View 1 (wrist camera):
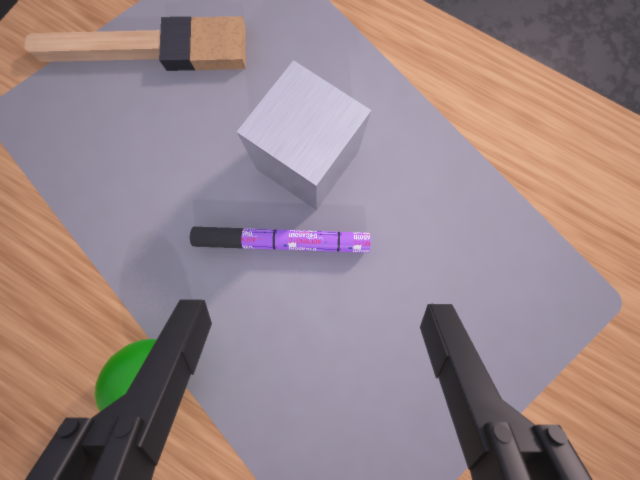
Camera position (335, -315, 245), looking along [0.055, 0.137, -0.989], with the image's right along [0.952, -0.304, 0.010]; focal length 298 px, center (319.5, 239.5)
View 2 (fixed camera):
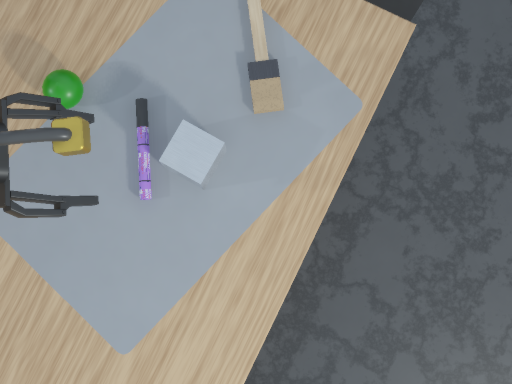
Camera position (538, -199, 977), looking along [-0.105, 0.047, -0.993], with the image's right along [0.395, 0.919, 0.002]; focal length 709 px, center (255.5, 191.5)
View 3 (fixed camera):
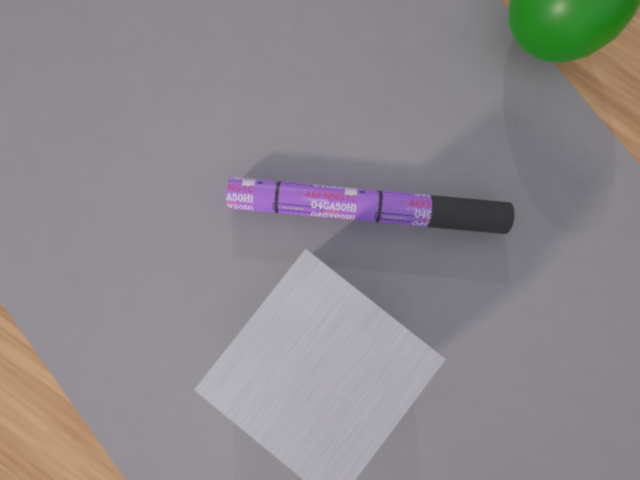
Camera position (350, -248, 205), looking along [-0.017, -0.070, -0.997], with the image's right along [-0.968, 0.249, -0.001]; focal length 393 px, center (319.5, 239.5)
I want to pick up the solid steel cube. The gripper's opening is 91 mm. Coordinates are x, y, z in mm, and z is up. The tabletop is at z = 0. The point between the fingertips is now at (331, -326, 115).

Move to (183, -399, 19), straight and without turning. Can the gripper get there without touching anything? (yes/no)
yes

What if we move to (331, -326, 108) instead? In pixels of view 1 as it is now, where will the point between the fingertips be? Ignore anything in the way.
(316, 312)

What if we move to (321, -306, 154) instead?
(265, 269)

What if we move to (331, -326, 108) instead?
(316, 312)

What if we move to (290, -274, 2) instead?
(249, 252)

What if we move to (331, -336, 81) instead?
(321, 325)

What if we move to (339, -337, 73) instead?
(336, 320)

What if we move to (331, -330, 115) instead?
(318, 321)

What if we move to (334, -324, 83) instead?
(321, 302)
